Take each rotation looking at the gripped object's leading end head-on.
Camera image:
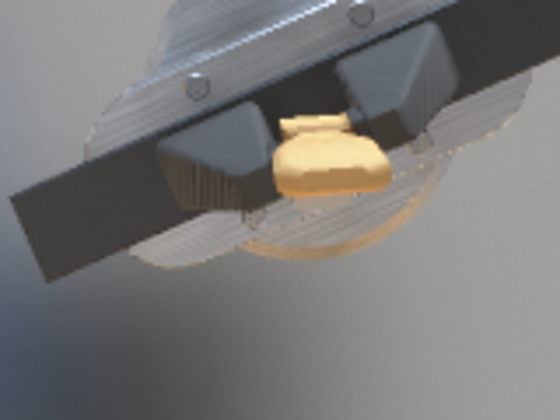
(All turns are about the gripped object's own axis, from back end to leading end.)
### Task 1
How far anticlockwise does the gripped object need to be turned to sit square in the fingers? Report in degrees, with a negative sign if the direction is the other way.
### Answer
19.5
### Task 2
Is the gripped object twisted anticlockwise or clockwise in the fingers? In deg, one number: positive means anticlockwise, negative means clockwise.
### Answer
-19.5
